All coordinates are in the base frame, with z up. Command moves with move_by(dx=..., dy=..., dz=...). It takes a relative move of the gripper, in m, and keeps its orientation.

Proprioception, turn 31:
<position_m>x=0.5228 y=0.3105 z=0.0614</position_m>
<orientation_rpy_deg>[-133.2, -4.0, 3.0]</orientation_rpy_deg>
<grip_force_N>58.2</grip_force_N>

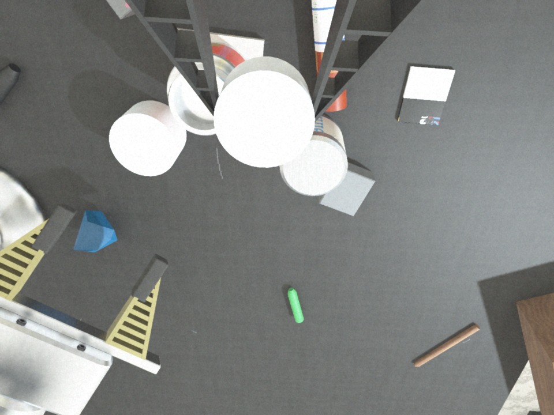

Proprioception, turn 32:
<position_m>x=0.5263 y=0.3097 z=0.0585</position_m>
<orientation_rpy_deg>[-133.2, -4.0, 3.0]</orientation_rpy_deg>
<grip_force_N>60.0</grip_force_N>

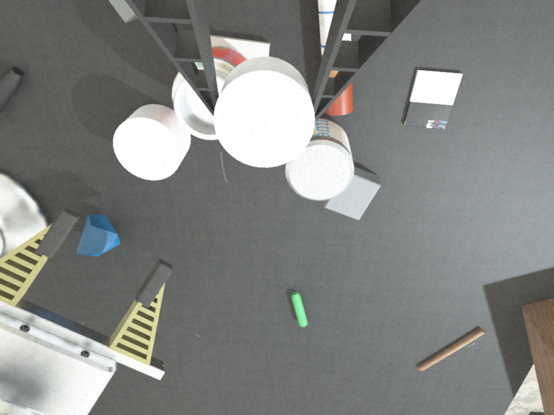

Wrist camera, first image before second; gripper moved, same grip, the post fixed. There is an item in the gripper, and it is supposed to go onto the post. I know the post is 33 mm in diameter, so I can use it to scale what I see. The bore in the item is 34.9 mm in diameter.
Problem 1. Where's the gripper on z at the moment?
0.0585
